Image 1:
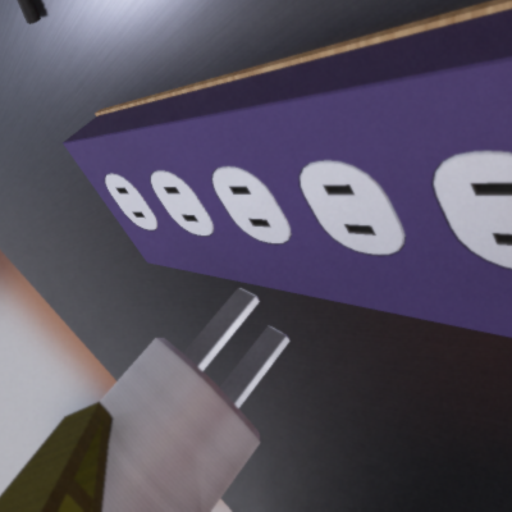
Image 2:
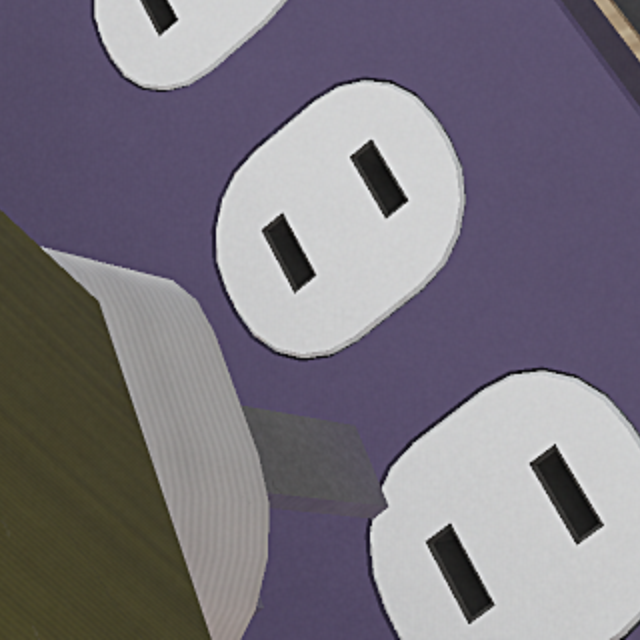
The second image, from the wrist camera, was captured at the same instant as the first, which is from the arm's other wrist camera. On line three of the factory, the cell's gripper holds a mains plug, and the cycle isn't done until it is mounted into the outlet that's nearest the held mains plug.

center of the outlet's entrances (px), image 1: (349, 210)
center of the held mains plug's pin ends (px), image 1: (264, 312)
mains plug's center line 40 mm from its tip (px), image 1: (131, 480)
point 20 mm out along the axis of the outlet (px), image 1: (309, 268)
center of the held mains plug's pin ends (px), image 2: (306, 522)
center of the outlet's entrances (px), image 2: (512, 533)
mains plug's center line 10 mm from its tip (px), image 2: (210, 513)
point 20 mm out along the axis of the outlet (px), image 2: (413, 551)
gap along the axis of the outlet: 3.40 cm
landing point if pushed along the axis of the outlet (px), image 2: (494, 498)
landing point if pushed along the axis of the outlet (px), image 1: (337, 209)

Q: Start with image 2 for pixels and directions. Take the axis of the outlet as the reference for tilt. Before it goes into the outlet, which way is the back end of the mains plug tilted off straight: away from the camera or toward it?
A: The back end is tilted 8° away from the camera.

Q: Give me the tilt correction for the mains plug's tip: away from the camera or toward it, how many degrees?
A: Away from the camera, 8°

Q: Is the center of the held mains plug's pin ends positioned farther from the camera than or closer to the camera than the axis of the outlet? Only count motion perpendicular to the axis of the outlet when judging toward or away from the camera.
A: farther

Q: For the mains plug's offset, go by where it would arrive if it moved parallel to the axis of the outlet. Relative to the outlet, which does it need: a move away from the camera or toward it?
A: toward

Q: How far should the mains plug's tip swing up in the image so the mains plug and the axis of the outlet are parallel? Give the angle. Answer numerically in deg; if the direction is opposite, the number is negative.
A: +8

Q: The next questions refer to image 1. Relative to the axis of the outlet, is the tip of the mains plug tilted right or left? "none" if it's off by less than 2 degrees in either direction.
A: right

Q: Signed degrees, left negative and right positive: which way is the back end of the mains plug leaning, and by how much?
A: -4°
